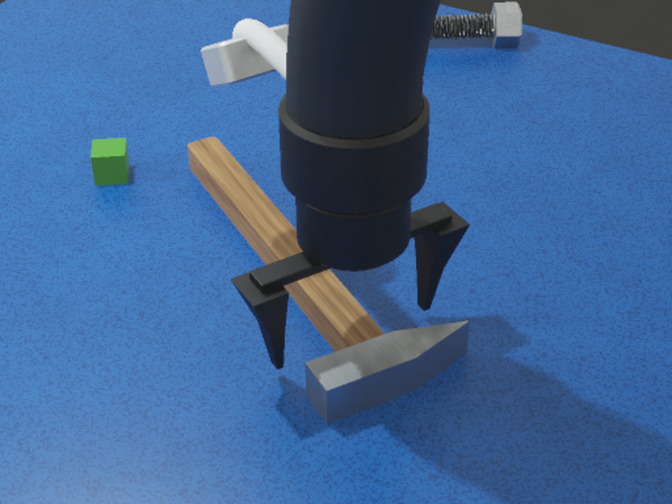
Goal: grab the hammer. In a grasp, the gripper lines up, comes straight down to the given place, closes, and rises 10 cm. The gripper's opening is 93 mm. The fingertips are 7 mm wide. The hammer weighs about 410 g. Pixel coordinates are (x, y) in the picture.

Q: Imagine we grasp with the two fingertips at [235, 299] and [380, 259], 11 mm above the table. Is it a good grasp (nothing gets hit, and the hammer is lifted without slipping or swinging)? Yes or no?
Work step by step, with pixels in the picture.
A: Way in: clear.
The fingers overlap it by 7 mm from their tips.
Width at the pads: 22 mm
Once gripped, the pads press on it about 5° from head-on.
Weight: about 410 g
Center of mass: [362, 349], 70 mm horizontally from the middle of where it's gripped
That's more twist than the pads can resist.
Answer: No
